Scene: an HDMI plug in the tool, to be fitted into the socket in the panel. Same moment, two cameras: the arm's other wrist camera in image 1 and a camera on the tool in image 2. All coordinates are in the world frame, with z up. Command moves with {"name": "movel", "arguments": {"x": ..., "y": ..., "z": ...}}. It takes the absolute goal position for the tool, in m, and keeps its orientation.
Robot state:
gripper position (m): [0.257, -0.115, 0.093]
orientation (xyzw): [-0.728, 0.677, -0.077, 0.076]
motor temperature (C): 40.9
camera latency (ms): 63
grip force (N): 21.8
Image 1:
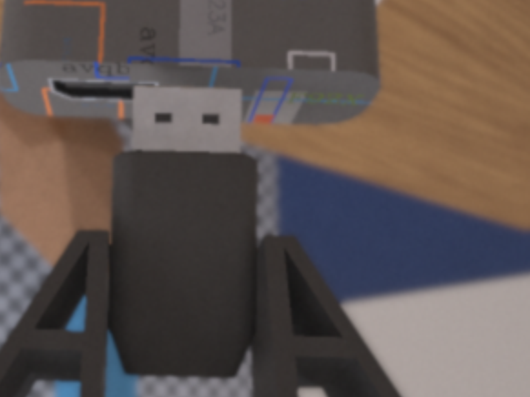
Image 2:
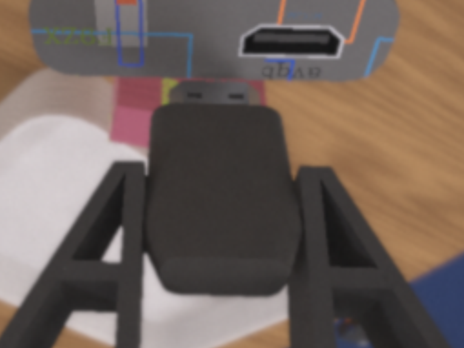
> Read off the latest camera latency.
63 ms

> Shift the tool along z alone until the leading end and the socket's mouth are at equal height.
{"name": "movel", "arguments": {"x": 0.257, "y": -0.115, "z": 0.089}}

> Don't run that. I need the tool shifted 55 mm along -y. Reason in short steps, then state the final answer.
Now at [0.257, -0.115, 0.093]
Move by [0.000, -0.055, 0.000]
x: 0.257 + 0.000 = 0.257
y: -0.115 - 0.055 = -0.170
z: 0.093 + 0.000 = 0.093
Final answer: {"name": "movel", "arguments": {"x": 0.257, "y": -0.170, "z": 0.093}}
